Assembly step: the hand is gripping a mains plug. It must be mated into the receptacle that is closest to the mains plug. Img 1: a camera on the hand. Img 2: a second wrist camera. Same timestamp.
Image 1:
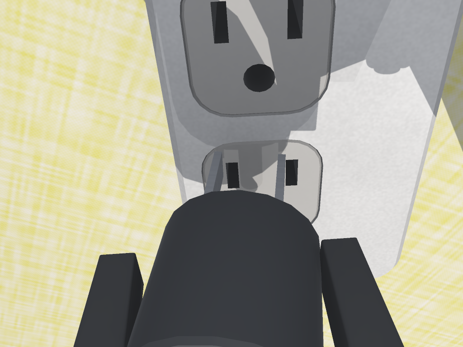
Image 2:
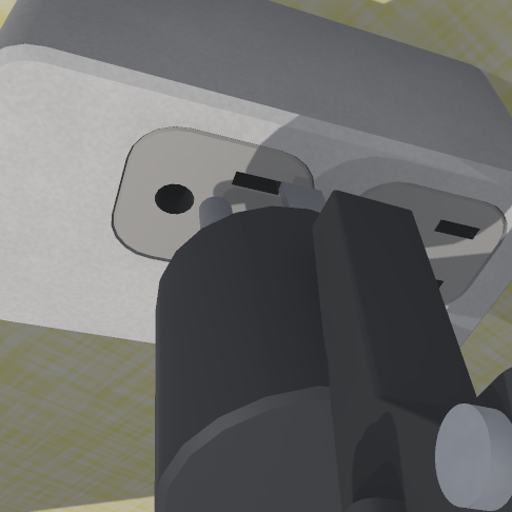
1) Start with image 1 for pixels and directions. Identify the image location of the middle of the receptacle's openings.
[262, 191]
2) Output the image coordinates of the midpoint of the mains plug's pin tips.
[250, 183]
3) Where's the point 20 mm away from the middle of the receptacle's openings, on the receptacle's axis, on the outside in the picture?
[267, 263]
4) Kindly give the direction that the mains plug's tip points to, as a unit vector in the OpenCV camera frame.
[0.12, -0.62, 0.77]
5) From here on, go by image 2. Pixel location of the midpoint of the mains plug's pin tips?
[253, 216]
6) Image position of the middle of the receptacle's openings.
[212, 207]
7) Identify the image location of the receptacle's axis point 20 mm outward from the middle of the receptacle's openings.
[211, 306]
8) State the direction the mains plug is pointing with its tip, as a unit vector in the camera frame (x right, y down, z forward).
[-0.17, -0.54, 0.82]
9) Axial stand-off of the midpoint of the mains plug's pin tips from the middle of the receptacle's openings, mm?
3.2 mm
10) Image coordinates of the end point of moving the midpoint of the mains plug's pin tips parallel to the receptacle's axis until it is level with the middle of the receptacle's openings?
[252, 202]
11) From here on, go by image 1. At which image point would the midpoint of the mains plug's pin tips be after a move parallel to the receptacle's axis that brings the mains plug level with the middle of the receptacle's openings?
[250, 173]
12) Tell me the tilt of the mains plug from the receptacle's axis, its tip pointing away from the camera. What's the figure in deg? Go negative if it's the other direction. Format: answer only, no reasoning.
+2.4
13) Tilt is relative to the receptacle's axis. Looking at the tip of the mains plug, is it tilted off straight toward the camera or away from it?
Away
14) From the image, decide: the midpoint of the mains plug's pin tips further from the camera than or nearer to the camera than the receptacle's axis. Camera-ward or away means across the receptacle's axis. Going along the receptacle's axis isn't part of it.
nearer
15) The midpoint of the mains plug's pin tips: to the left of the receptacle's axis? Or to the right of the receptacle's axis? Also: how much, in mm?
left, 2.5 mm
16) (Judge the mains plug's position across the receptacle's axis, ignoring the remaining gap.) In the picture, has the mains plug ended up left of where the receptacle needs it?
Yes
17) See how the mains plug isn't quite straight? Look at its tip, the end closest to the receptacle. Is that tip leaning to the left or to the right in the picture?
Right
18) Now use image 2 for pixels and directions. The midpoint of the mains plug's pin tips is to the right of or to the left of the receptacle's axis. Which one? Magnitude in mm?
right, 6.0 mm
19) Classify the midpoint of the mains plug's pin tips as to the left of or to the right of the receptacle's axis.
right
